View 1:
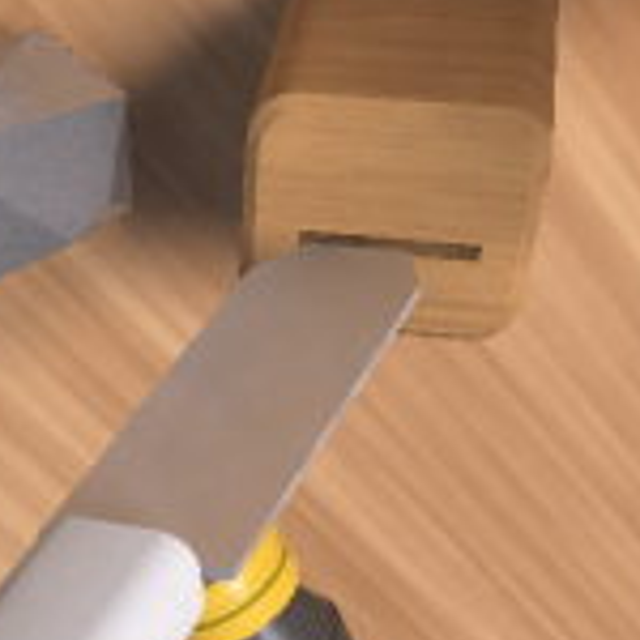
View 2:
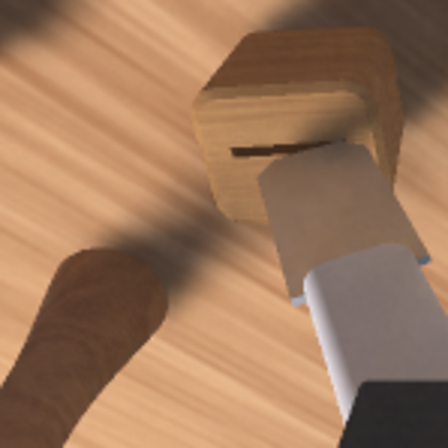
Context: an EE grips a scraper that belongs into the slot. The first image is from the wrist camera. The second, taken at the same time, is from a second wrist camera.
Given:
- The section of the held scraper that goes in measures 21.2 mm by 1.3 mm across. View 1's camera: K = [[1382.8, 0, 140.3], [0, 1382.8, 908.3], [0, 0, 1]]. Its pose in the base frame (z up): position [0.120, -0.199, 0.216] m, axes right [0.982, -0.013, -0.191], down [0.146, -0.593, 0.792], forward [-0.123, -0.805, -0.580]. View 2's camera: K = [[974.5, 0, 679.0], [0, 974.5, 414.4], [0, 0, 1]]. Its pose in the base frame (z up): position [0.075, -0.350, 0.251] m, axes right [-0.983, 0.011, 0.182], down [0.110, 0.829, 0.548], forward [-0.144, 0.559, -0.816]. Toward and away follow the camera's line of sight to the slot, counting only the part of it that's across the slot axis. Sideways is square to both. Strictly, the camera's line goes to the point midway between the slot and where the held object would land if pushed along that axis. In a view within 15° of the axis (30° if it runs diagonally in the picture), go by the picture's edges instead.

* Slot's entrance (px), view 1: (388, 246)
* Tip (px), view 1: (356, 249)
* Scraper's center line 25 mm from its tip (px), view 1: (279, 355)
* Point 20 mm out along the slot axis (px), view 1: (373, 337)
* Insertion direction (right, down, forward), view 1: [0.19, -0.79, 0.58]
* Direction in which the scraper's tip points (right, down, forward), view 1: [0.42, -0.73, 0.54]
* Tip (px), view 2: (308, 151)
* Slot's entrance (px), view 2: (289, 149)
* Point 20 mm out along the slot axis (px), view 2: (273, 184)
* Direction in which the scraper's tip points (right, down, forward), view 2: [-0.42, -0.51, 0.75]
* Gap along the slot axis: 1.7 mm
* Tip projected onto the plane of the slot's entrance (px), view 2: (309, 148)
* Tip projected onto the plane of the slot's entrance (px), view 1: (357, 242)
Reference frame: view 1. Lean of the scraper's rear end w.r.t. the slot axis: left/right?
Left
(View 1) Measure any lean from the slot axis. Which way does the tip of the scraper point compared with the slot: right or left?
Right
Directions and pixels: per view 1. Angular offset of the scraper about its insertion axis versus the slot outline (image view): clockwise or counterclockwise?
counterclockwise
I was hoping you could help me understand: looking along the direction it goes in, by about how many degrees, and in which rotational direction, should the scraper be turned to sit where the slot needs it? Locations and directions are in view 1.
8° clockwise
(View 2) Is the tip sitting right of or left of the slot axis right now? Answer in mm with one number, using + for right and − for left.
3.3
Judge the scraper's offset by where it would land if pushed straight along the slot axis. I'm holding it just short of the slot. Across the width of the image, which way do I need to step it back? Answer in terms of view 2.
To the left.
